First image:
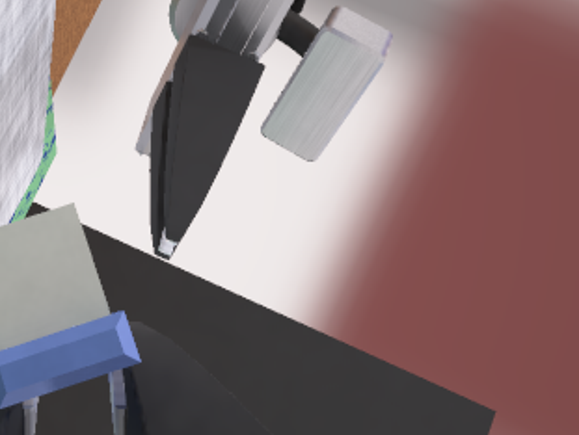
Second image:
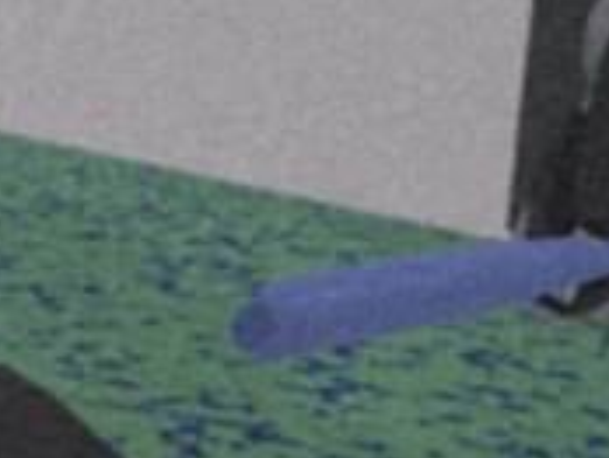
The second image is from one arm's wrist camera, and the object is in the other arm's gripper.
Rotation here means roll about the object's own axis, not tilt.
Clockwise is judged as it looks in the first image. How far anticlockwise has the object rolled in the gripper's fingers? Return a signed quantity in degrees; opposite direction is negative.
+18
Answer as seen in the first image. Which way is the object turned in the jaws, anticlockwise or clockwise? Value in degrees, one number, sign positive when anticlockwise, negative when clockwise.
+18
